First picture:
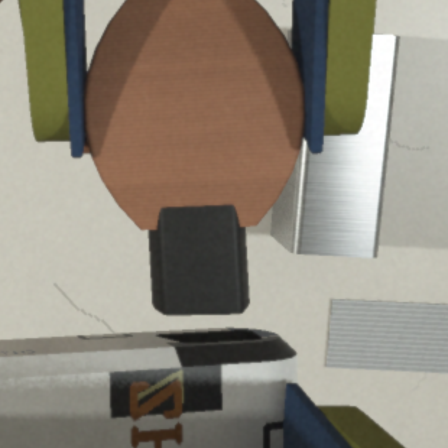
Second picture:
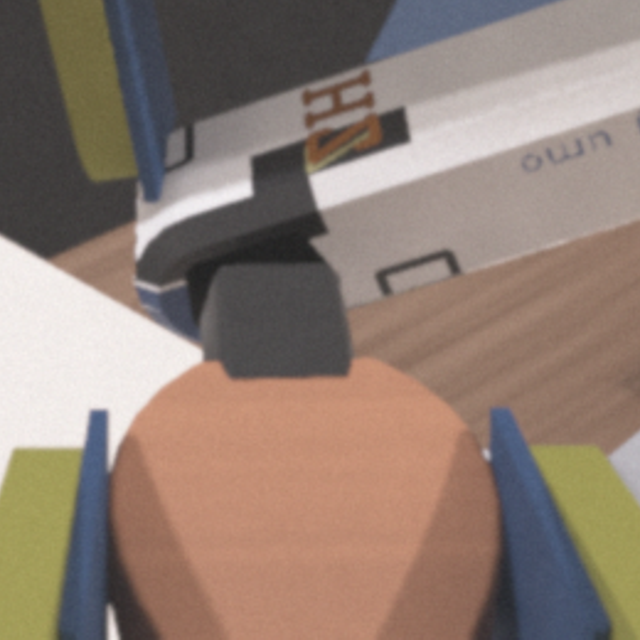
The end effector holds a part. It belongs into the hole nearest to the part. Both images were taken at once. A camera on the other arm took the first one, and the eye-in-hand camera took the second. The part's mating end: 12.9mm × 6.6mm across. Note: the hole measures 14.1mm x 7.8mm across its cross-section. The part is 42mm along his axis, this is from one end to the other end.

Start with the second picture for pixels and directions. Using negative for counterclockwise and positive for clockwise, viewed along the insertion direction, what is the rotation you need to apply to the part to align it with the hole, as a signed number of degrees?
-22.2°
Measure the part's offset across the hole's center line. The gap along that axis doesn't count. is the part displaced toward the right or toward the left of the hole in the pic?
toward the right
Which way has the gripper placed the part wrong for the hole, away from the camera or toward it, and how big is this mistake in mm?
Toward the camera, 1.6 mm.
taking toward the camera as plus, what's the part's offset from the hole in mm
+1.6 mm
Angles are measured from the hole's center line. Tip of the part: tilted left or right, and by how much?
Left by 1.8°
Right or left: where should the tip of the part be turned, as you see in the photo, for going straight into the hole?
right
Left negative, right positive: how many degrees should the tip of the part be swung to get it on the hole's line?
1.8°
